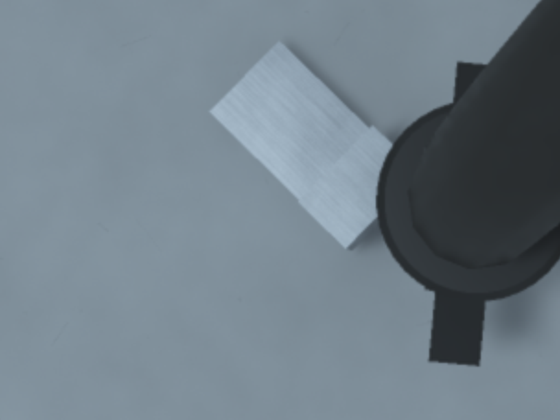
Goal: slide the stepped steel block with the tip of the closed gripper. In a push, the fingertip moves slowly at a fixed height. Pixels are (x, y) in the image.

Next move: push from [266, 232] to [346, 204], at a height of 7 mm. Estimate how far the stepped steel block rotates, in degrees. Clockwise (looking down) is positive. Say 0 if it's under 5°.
-30
